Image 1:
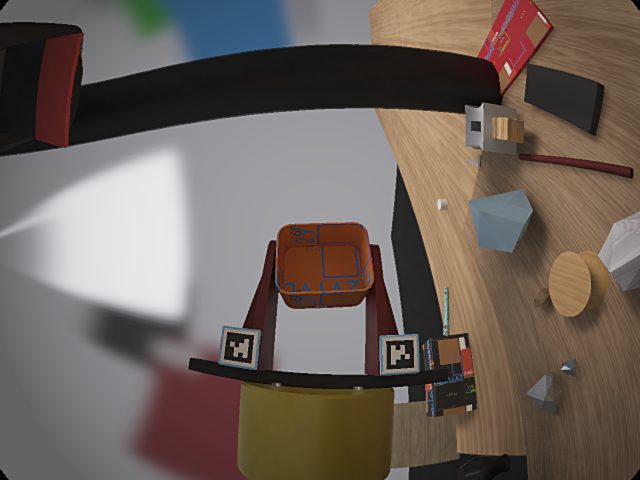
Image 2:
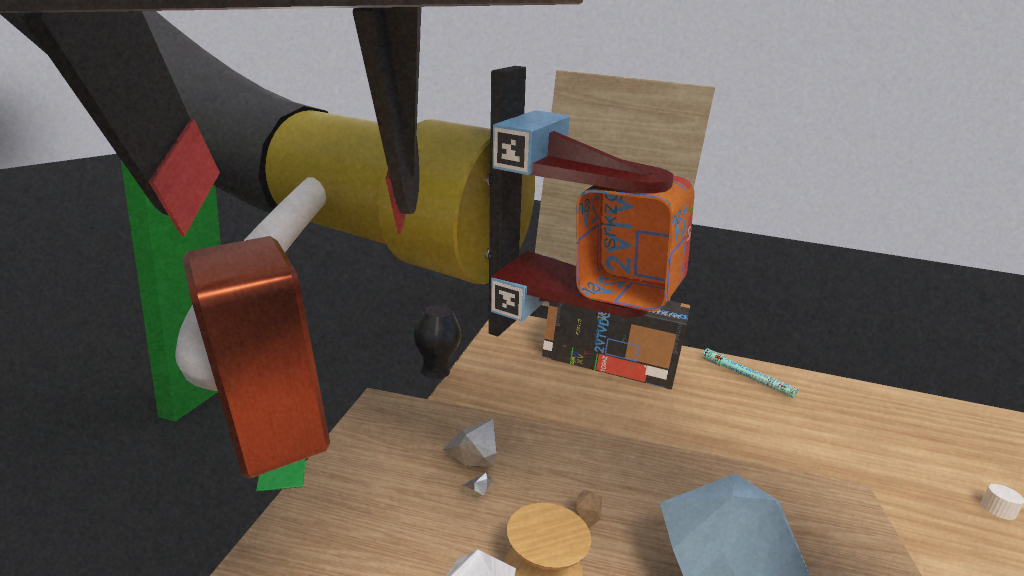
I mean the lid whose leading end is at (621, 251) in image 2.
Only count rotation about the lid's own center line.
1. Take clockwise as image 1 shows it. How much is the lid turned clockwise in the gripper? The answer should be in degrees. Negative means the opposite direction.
-5

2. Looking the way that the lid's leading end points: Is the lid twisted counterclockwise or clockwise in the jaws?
Clockwise

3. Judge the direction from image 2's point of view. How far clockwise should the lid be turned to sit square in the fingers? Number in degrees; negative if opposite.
5

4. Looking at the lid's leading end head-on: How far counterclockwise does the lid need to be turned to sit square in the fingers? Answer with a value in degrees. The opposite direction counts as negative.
-5
